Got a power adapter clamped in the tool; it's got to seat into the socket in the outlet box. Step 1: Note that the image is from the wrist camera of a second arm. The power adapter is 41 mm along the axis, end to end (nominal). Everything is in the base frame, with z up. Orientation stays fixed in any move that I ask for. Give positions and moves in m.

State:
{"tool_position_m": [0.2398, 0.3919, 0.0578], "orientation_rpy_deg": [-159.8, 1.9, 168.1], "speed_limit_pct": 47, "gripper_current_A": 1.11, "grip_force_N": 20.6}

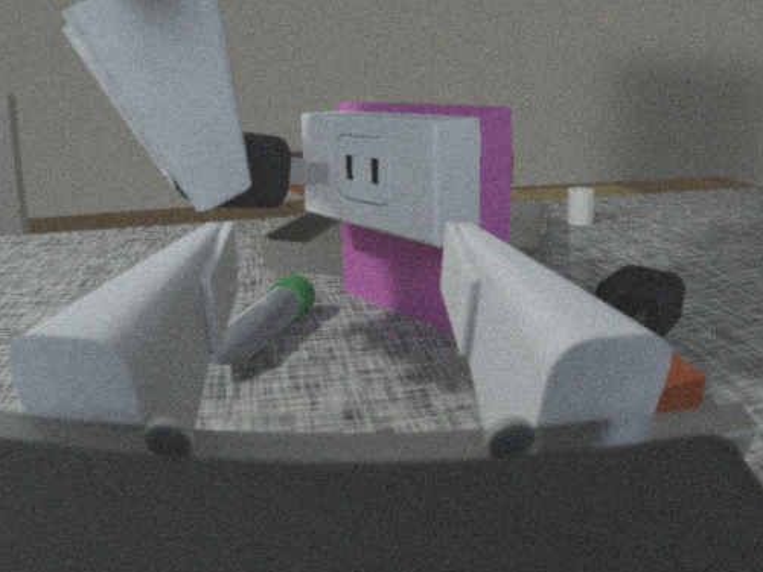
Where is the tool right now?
[0.2398, 0.3919, 0.0578]
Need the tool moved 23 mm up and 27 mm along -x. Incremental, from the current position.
[-0.0270, 0.0000, 0.0230]
